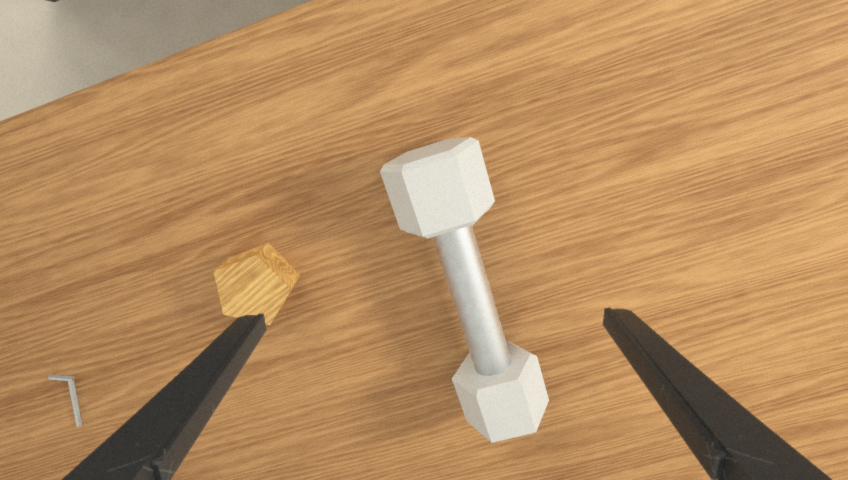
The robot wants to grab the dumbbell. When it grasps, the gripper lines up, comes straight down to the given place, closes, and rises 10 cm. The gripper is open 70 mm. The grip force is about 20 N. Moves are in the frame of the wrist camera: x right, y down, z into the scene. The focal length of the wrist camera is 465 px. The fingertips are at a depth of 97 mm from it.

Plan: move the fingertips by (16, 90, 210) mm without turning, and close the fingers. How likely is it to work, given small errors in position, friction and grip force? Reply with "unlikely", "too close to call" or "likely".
unlikely
